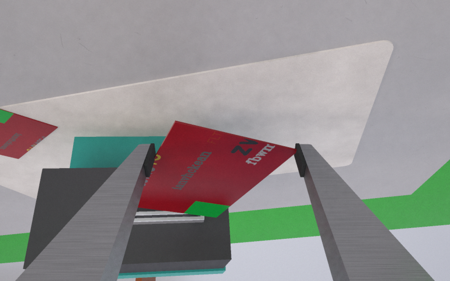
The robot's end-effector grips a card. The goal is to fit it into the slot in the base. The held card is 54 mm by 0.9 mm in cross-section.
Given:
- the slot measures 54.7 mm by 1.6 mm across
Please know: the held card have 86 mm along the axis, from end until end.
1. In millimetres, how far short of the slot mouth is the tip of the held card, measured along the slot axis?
Hard to tell from nearly end-on: roughly 4 to 27 mm. A side view would help.
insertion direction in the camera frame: [-0.10, 0.44, 0.89]
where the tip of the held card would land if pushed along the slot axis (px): (174, 218)
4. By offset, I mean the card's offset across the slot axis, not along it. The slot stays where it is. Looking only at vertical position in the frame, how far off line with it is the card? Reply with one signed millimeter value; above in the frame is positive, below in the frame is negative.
-1.1 mm
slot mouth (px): (156, 216)
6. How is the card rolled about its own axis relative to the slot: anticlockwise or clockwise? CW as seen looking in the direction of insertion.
clockwise
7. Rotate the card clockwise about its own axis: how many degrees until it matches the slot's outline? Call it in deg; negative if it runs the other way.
-3
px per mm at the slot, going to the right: 1.6
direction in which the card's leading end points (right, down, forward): [-0.42, 0.50, 0.76]
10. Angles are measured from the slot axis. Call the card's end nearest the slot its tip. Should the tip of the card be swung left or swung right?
It should be swung right.
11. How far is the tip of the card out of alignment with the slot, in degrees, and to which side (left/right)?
19 degrees, left
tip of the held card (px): (173, 211)
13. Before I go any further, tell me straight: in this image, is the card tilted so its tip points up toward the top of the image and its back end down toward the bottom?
No
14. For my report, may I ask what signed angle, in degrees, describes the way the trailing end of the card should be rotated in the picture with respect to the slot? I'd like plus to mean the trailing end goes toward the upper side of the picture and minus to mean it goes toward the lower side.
-6°
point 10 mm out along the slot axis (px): (155, 211)
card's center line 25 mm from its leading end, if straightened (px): (171, 199)
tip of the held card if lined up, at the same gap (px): (154, 209)
